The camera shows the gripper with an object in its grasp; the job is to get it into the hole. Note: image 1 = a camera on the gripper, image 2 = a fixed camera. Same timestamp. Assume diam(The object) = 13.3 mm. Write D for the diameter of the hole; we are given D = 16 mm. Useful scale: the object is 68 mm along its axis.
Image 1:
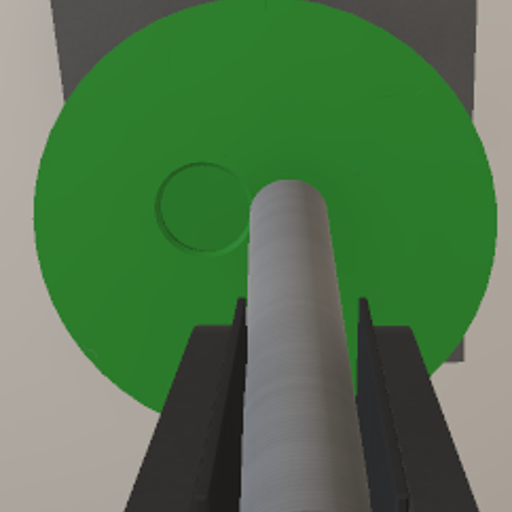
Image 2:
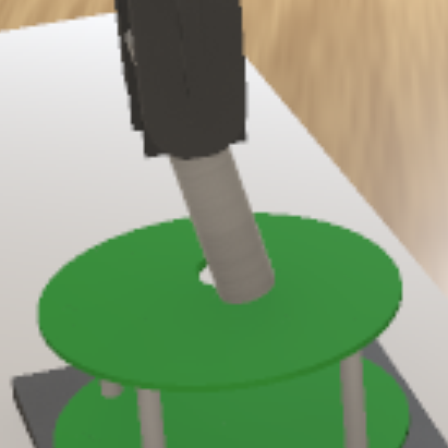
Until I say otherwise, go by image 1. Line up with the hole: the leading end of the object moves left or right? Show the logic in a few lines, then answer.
Tip at (288, 213), hole at (204, 210)
Gap along the axis ≈ 2.9 mm
Pushed straight in, it lands at (288, 209)
Its miss has a component of 81.3 px right
Scale that way ≈ 5.68 px/mm
Offset = 81.3 / 5.68 = 14.3 mm
=> Left
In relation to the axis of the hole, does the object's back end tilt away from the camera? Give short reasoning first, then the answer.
If it were straight, the object would be seen about 16° from end-on
It's seen about 29° from end-on
Its back end leans 29 - 16 = 13° away from the camera, so its tip points toward the camera
=> Yes
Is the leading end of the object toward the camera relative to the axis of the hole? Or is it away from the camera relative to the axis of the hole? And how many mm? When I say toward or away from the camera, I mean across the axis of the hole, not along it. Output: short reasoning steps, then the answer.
Image 1: tip at (288, 213), hole at (204, 210)
Image 2: tip at (246, 285), hole at (232, 268)
Let g be the gap along the axis, d the offset away from image 1's camera, and s the offset to the right in image 1
s ≈ 14.3 mm
In image 1 it looks -5.7 mm out along the axis: 0.3 g + 0.94 d - 0.17 s = -5.7
In image 2 it looks -4.1 mm out along the axis: 0.89 g + 0.04 d - 0.45 s = -4.1
Solving: g = 2.8 mm, d = -4.4 mm
=> Toward, 4.4 mm
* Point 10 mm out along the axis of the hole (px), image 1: (196, 227)
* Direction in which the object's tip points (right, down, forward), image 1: [-0.06, -0.53, 0.85]
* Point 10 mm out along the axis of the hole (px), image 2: (228, 230)
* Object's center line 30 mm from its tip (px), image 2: (207, 176)
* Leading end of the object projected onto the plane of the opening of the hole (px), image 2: (247, 297)
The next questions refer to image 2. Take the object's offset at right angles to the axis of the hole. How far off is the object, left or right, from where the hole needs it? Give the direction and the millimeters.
3.0 mm right
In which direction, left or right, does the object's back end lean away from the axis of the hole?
Left
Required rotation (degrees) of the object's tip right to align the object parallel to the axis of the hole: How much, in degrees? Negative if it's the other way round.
-12
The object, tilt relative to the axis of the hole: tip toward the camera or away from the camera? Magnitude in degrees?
Away, 5°
